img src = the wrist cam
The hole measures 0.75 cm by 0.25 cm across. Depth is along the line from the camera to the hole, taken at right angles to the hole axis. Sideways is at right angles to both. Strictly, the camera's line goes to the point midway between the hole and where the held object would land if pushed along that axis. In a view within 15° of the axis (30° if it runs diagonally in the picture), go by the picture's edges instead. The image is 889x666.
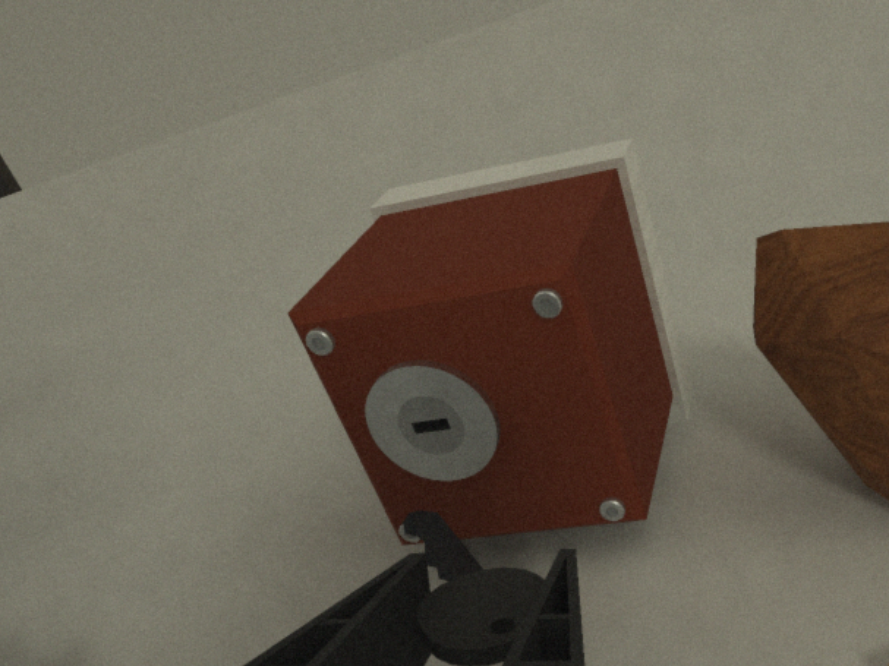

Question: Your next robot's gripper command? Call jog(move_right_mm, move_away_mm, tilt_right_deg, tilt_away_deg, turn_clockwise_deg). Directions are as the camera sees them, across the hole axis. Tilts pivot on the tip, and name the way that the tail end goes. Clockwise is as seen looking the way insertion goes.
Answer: jog(-5.5, -9.4, -26, 29, -11)
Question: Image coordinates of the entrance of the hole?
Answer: (431, 425)
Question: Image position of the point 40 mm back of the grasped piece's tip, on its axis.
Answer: (493, 620)
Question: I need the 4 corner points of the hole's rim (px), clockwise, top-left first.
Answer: (411, 422), (446, 417), (451, 428), (415, 433)
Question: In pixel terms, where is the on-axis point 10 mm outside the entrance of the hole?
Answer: (414, 454)
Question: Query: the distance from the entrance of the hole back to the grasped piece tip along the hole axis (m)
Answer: 0.0147 m
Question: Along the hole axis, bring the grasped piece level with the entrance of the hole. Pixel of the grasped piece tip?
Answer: (438, 472)
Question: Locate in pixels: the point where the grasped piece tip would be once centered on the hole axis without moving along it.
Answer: (406, 469)
